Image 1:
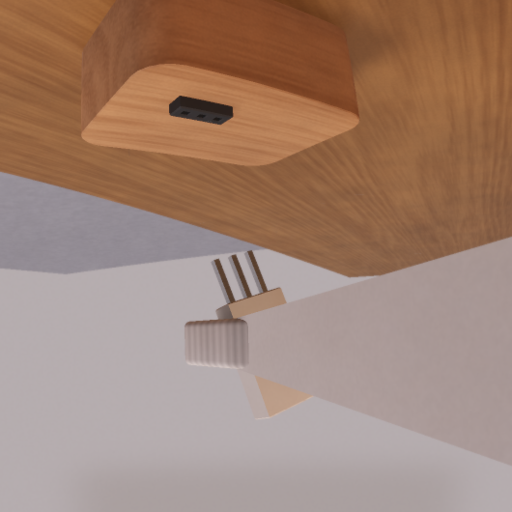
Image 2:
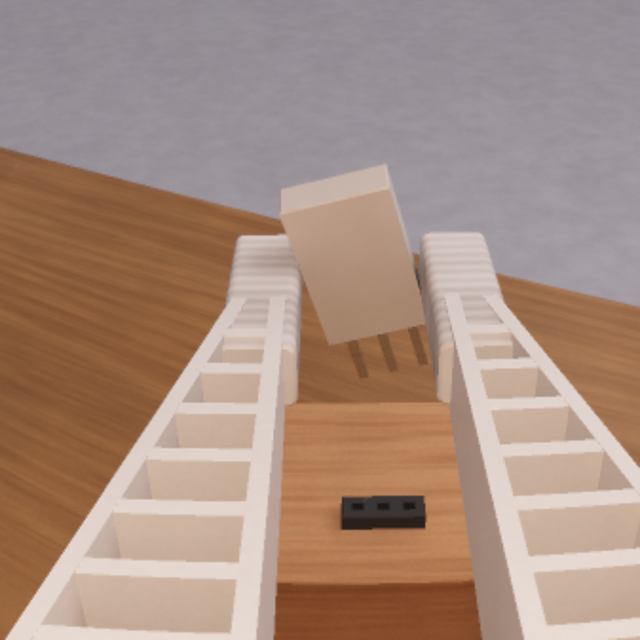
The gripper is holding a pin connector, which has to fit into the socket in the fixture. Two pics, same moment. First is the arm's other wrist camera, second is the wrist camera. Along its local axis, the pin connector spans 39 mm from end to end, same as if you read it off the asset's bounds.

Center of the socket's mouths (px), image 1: (201, 116)
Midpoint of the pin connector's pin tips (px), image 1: (231, 255)
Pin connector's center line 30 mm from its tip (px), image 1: (276, 373)
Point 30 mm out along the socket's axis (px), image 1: (207, 221)
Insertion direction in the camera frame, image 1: [-0.03, -1.00, -0.01]
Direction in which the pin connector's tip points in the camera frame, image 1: [-0.34, -0.94, 0.06]
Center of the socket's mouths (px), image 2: (383, 505)
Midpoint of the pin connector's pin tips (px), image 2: (393, 368)
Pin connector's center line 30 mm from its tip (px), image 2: (347, 232)
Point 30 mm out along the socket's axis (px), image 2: (386, 382)
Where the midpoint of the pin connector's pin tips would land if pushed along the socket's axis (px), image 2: (388, 544)
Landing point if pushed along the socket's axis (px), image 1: (222, 100)
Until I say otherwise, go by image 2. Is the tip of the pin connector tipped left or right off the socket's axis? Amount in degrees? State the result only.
Right, 14°
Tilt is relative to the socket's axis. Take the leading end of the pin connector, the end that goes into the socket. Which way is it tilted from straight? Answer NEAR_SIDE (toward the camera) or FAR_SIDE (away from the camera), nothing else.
FAR_SIDE
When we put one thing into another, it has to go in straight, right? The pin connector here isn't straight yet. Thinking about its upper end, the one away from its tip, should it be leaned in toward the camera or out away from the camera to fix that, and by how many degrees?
Out away from the camera, 13 degrees.
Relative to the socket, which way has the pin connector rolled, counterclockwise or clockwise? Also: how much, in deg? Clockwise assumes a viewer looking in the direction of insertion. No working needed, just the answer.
Counterclockwise, 1°
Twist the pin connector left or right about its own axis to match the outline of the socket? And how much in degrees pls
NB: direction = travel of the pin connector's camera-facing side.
Left, 1°
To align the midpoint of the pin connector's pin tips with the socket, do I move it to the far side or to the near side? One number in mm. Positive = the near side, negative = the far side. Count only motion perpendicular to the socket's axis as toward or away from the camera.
-11.5
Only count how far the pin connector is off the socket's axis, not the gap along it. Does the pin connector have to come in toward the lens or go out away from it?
out
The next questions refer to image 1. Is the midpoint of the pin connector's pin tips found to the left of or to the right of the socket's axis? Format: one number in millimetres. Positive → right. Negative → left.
+5.8
